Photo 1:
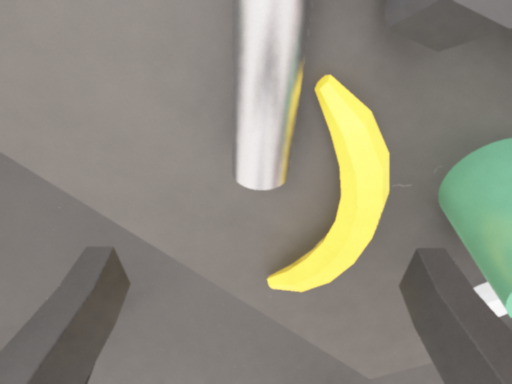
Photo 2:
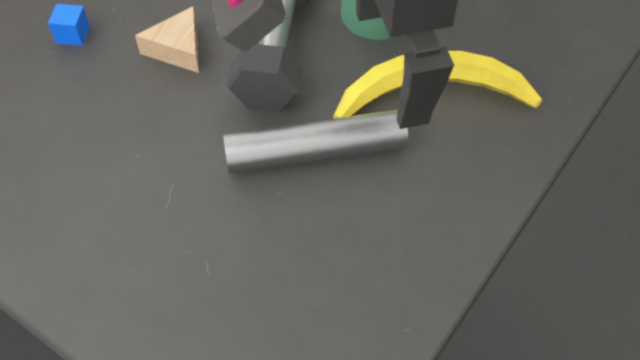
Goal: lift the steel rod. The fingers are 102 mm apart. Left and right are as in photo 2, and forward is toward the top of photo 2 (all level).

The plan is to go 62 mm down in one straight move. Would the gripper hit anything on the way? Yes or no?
No
